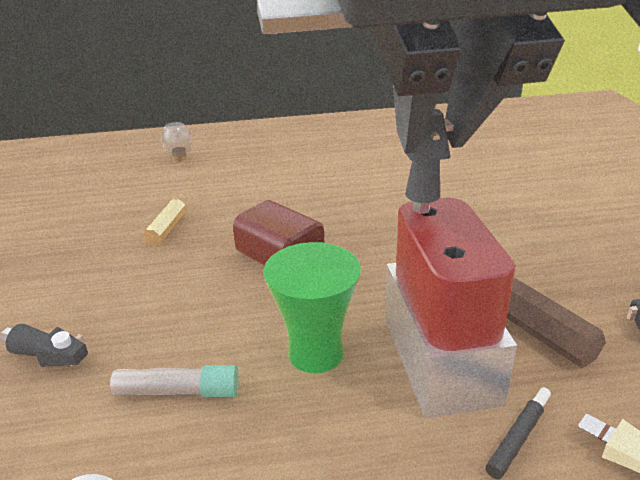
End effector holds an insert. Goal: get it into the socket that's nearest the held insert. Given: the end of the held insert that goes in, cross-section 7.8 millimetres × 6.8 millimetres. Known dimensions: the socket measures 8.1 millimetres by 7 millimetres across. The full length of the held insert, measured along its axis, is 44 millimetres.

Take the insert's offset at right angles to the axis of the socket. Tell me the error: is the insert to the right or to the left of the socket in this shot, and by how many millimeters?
To the left, 2.7 millimeters
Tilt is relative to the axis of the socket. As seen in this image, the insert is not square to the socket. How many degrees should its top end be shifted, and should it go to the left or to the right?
2 degrees, to the left
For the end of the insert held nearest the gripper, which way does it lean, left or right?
right
